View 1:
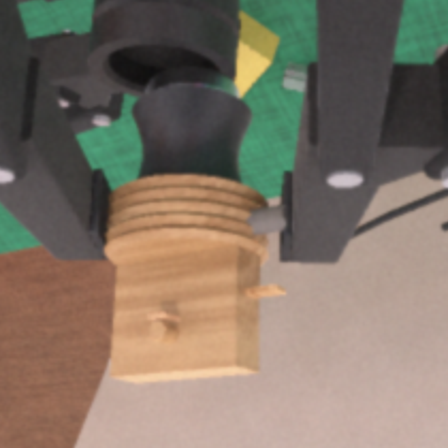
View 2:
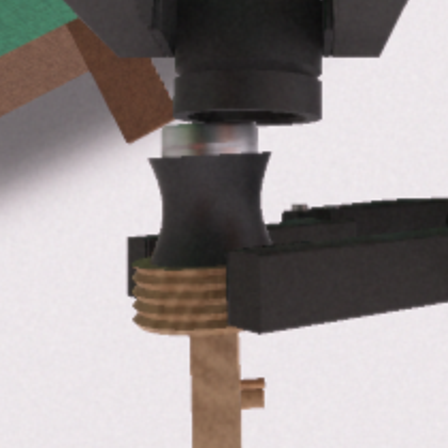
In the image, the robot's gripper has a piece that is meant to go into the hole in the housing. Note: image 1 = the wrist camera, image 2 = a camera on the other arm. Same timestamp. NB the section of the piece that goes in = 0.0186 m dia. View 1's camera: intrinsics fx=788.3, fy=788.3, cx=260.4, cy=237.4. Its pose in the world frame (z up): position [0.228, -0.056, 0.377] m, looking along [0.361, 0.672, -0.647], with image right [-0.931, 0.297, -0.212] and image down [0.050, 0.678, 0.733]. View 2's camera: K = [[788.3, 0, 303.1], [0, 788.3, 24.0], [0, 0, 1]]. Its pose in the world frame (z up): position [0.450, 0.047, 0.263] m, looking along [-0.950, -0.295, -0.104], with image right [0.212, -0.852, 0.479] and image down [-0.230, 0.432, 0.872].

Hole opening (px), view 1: [162, 72]
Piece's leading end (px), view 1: [193, 89]
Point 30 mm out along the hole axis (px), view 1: [152, 221]
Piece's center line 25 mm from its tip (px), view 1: [189, 205]
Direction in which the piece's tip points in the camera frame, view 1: [0.01, -0.95, 0.32]
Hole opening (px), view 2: [247, 118]
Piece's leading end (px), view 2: [209, 124]
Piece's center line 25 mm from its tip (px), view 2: [213, 257]
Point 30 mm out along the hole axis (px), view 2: [244, 281]
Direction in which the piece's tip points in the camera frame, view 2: [-0.05, -0.99, 0.16]
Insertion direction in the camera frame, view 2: [0.01, -0.97, 0.24]
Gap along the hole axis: 1.0 mm
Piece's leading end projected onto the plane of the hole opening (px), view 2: [209, 119]
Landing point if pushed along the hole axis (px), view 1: [193, 84]

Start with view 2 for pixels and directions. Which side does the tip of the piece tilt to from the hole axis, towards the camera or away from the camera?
Towards

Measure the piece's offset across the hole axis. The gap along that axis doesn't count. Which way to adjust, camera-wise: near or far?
Near.
